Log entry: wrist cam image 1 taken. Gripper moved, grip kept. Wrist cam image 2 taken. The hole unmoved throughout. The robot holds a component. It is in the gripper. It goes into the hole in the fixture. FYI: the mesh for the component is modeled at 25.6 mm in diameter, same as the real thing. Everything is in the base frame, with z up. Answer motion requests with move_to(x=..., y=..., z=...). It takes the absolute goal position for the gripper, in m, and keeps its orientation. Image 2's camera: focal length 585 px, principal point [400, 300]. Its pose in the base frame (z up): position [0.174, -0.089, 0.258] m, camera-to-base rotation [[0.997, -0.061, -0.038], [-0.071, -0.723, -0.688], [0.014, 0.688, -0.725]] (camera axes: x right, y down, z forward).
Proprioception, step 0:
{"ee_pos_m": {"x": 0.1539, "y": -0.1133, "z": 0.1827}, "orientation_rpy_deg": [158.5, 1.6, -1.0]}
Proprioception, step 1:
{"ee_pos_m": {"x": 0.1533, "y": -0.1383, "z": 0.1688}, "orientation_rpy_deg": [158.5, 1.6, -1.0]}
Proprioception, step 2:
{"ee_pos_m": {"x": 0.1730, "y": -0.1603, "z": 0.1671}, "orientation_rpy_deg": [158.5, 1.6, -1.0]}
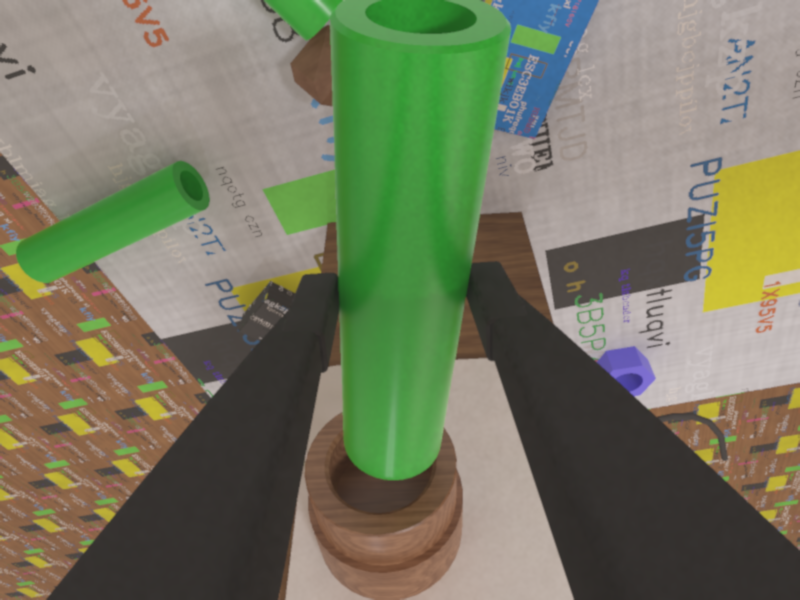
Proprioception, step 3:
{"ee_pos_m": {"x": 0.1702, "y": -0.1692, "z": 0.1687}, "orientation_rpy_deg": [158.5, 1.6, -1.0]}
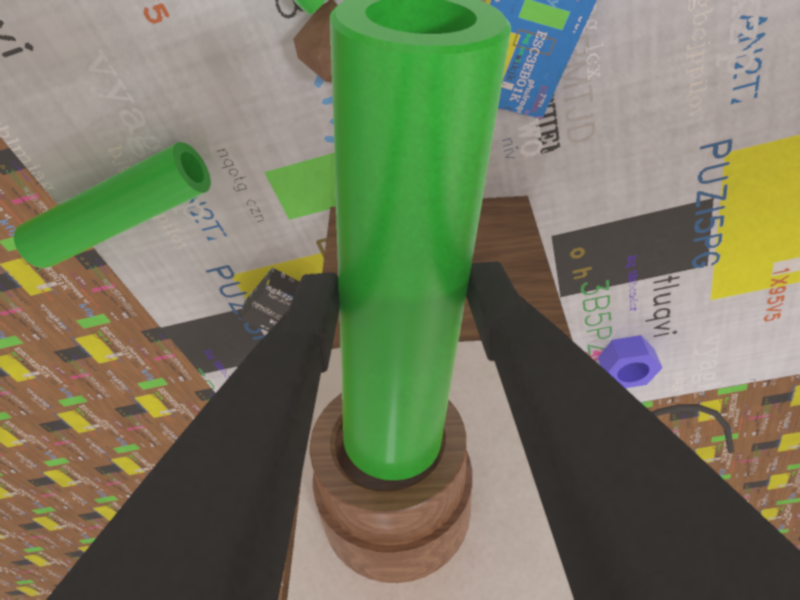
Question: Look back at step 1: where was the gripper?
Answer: {"x": 0.1533, "y": -0.1383, "z": 0.1688}

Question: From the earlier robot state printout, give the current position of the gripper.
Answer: {"x": 0.1702, "y": -0.1692, "z": 0.1687}

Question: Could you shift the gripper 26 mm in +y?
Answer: move_to(x=0.1702, y=-0.1432, z=0.1687)
